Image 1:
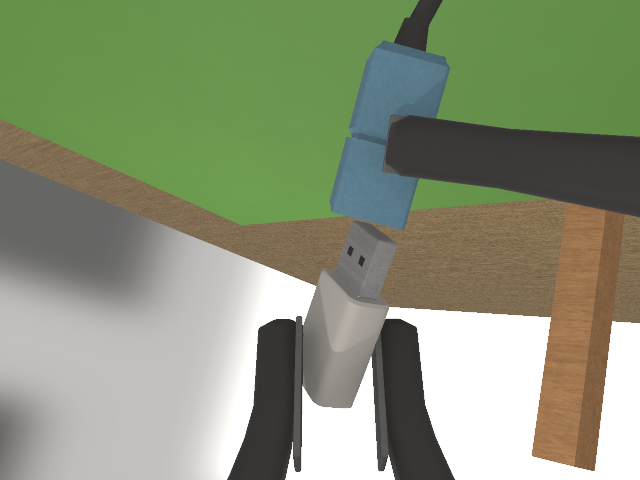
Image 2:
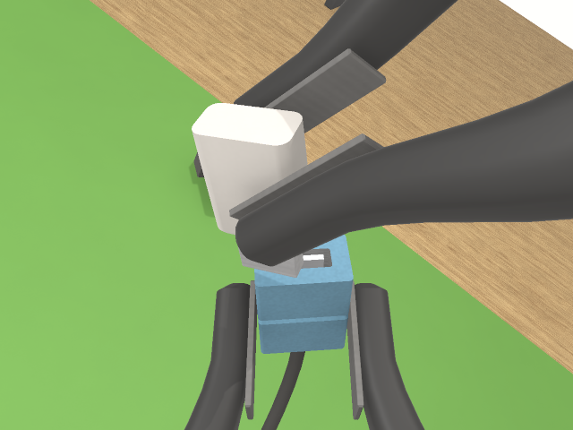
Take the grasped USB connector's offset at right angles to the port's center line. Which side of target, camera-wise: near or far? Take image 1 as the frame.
Far.
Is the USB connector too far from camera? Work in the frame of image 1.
Yes
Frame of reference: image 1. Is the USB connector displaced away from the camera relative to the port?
Yes
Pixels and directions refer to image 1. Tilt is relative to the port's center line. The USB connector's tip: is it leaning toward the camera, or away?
toward
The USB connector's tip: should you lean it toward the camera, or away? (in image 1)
away
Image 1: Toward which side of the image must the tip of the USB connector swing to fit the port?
Left
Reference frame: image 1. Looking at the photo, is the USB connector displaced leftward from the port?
No
